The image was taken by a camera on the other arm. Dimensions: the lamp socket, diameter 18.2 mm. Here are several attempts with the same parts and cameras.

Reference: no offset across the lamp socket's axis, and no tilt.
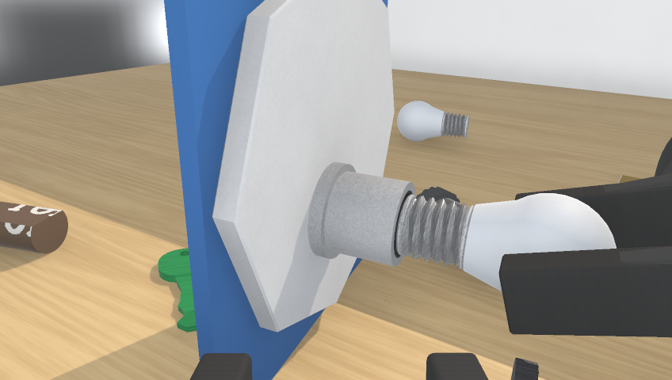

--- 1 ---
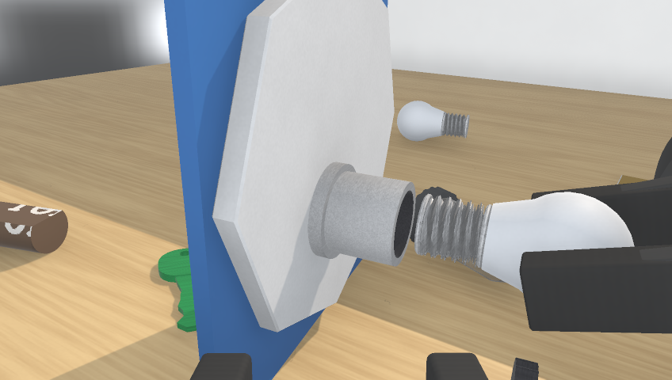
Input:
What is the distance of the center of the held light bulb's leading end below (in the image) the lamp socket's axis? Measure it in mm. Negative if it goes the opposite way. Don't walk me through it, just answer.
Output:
-1.1
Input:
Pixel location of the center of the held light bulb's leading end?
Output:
(421, 223)
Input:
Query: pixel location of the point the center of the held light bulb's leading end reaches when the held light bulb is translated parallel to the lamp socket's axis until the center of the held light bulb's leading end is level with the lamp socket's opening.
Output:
(406, 220)
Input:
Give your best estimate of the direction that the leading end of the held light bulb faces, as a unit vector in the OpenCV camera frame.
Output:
[-0.93, -0.16, 0.34]

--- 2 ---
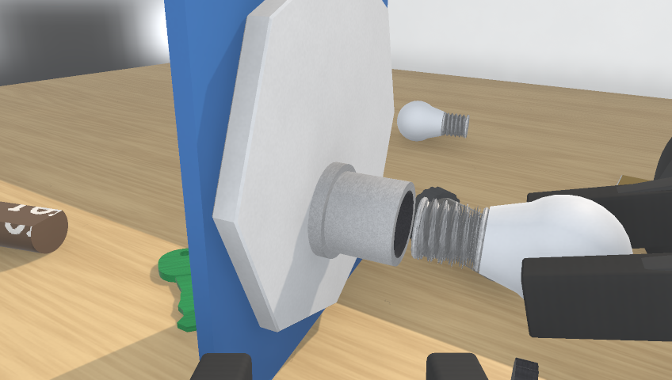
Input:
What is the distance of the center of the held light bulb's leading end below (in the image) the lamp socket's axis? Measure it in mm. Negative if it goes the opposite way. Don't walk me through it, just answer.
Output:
0.1
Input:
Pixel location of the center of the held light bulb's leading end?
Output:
(417, 227)
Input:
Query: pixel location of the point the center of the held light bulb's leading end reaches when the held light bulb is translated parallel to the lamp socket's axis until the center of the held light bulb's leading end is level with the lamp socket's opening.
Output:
(404, 224)
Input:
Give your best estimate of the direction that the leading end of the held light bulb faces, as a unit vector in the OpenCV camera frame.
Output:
[-0.94, -0.16, 0.31]

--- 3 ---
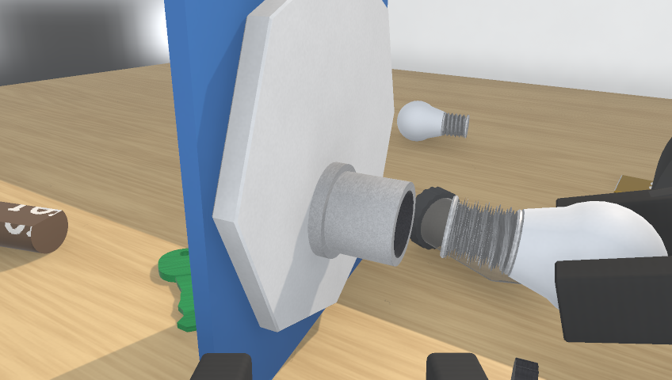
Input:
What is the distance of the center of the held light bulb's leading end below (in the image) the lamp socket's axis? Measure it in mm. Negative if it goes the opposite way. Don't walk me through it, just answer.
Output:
-1.7
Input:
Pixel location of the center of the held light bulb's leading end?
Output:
(446, 226)
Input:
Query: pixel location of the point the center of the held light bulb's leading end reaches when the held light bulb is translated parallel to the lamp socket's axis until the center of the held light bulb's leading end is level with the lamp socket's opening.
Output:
(404, 217)
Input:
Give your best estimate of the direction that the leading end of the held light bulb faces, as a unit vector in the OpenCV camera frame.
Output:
[-0.94, -0.22, 0.26]

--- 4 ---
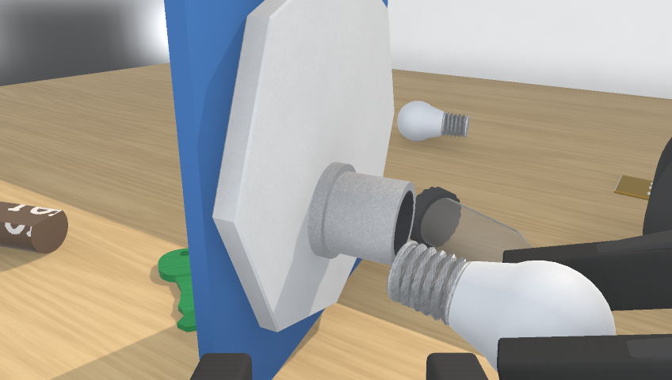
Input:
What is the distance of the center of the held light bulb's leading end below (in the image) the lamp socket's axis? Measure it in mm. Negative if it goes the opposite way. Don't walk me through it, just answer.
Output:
11.7
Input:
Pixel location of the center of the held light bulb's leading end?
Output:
(402, 269)
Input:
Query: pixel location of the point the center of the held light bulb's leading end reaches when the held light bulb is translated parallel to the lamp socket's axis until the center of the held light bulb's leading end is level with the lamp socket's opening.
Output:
(395, 268)
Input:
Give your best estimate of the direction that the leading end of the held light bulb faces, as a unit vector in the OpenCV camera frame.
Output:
[-0.81, -0.26, 0.52]

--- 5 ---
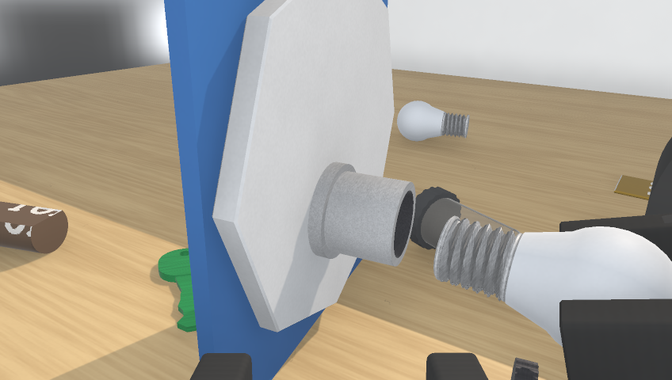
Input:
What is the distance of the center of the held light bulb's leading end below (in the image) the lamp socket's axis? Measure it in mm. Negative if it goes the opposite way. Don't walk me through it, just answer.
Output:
3.6
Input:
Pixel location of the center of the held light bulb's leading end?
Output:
(445, 247)
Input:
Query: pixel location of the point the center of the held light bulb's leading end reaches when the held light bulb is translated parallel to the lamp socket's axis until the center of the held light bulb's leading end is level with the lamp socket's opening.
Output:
(398, 237)
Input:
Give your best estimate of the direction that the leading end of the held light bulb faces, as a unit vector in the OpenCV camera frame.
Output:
[-0.86, -0.22, 0.47]
